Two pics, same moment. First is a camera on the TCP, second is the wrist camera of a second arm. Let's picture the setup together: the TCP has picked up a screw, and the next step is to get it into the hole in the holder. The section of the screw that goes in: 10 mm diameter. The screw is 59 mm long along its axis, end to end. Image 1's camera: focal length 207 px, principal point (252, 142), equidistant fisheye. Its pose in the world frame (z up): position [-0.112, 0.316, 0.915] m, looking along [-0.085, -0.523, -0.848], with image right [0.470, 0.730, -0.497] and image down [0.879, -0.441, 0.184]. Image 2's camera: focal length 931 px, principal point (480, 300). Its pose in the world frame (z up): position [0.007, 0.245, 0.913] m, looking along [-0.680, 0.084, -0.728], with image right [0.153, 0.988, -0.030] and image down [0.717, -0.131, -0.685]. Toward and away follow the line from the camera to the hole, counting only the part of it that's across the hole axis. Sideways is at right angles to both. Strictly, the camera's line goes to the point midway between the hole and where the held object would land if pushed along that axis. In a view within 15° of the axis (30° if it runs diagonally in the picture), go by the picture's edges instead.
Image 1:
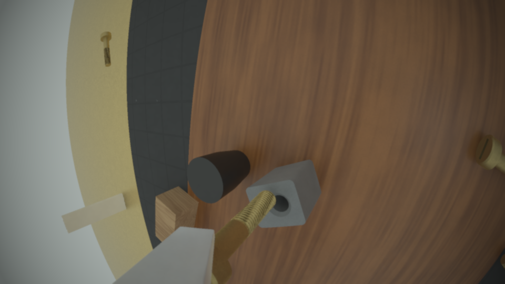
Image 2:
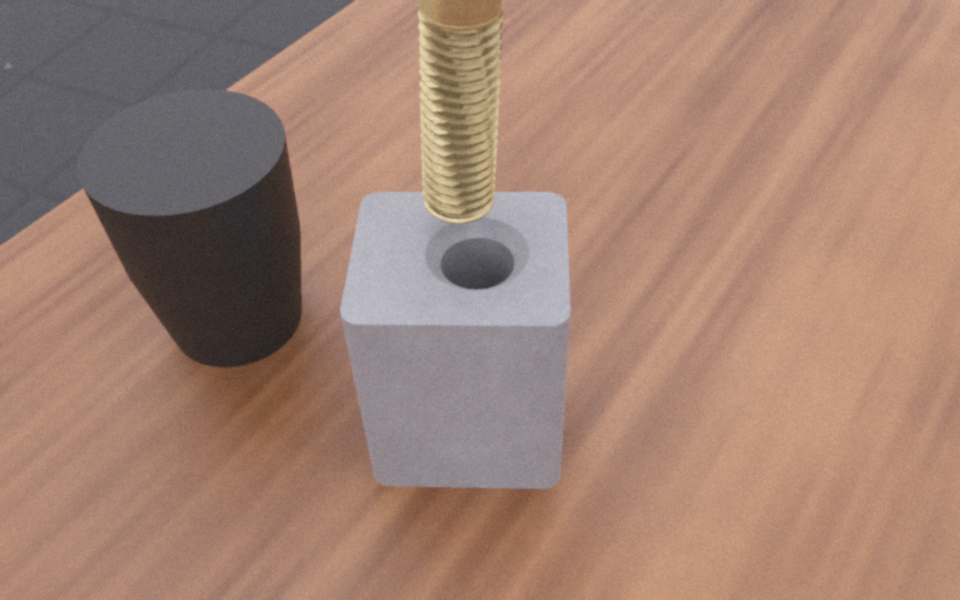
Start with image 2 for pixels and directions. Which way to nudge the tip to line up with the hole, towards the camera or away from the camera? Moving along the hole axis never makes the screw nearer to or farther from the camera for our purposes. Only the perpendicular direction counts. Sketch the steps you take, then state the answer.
Image 2: tip at (458, 200), hole at (477, 252)
Image 1: tip at (267, 198), hole at (278, 205)
Let g be the gap along the axis, d the offset away from image 2's camera, and s the offset to the right in image 2
s ≈ -2.2 mm
In image 2 it looks 7.2 mm out along the axis: 0.72 g + 0.69 d + 0.01 s = 7.2
In image 1 it looks 1.2 mm out along the axis: 0.59 g - 0.41 d - 0.7 s = 1.2
Solving: g = 3.9 mm, d = 6.4 mm
So: Towards

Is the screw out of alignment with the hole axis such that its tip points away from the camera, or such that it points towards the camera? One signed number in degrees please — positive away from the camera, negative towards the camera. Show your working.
If it were straight, the screw would be seen about 49° from end-on
It's seen about 48° from end-on
Its tail end leans 49 - 48 = 1° towards the camera, so its tip points away from the camera
So: 1

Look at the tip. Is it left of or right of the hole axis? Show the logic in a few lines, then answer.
Tip at (458, 200), hole at (477, 252)
Gap along the axis ≈ 4.0 mm
Pushed straight in, it lands at (459, 222)
Its miss has a component of 15.6 px left
Scale that way ≈ 7.2 px/mm
Offset = 15.6 / 7.2 = 2.2 mm
So: Left

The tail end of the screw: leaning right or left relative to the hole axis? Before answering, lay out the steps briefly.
Tip at (458, 200)
20 mm back along its center line: (459, 79)
If it were straight, that would be at (450, 76)
The difference has a component of 8.7 px right
At about 8.17 px/mm, that's 8.7 / 8.17 = 1.1 mm
Its tail end leans asin(1.1 / 20) = 3° that way, so its tip points left
So: Right
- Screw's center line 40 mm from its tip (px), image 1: (224, 243)
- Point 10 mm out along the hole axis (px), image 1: (270, 214)
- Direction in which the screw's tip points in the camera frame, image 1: [0.44, -0.19, 0.88]
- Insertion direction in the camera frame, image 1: [0.50, -0.18, 0.85]
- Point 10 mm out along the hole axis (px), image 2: (474, 196)
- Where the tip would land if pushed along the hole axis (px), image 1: (270, 195)

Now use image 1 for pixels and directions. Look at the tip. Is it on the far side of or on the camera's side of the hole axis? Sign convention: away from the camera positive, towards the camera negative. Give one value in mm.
-1.0

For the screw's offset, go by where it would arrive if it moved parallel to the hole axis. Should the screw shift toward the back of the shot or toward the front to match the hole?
Toward the back
